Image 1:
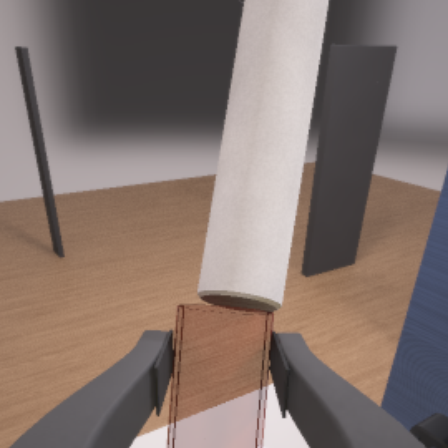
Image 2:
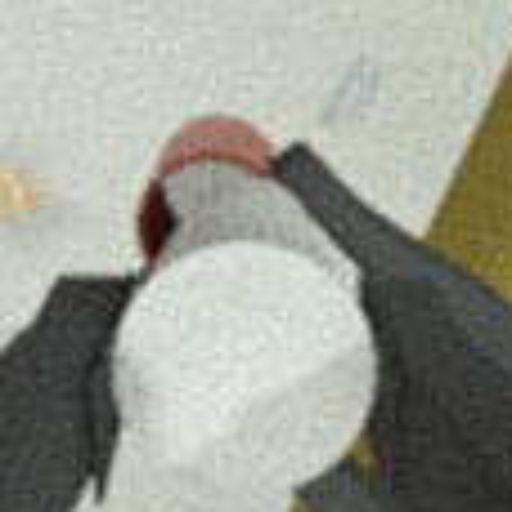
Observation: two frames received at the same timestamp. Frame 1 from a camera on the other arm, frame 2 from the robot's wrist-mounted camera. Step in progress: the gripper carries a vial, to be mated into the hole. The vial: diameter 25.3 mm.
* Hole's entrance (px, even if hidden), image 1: [225, 309]
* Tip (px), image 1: [238, 304]
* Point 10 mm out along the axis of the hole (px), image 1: [228, 277]
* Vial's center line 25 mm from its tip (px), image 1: [251, 221]
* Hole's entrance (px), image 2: [211, 228]
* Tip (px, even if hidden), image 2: [247, 241]
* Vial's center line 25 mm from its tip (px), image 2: [246, 255]
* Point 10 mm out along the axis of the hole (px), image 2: [210, 239]
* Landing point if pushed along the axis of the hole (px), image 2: [247, 239]
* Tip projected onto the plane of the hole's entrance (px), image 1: [238, 309]

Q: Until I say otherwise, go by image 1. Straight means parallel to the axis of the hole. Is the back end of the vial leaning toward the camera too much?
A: No

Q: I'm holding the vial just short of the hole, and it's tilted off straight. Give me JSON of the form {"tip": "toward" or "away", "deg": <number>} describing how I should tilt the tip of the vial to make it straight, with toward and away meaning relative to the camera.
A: {"tip": "away", "deg": 5}

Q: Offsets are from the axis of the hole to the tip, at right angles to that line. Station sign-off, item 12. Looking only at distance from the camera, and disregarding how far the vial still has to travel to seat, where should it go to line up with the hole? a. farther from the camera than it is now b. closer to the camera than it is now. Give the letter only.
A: a

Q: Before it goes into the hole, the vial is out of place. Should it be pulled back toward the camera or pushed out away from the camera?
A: Pushed out

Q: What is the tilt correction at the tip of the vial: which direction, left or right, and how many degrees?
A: Right, 4°

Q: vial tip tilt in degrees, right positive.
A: -4

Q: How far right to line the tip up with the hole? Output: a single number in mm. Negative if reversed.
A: -3.8

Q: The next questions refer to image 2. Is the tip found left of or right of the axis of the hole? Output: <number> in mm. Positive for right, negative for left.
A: 6.9

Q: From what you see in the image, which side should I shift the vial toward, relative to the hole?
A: The left
